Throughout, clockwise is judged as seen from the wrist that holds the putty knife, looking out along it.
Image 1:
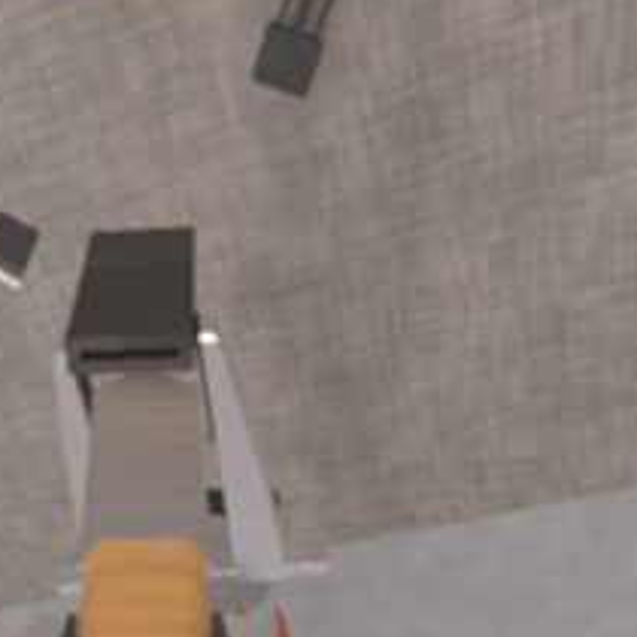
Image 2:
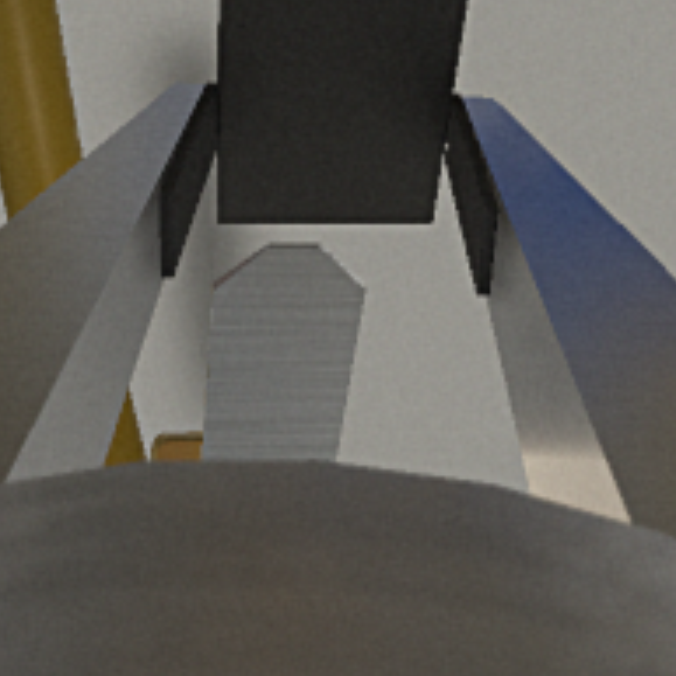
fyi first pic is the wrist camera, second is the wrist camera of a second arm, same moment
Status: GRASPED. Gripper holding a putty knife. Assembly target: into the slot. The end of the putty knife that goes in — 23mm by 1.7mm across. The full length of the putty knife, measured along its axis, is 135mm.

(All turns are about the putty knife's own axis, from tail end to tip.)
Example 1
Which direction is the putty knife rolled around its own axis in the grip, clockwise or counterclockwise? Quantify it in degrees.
counterclockwise, 0.1 degrees
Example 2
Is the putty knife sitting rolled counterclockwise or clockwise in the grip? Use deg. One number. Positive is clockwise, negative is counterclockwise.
-0.1
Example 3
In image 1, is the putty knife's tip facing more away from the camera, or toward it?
away
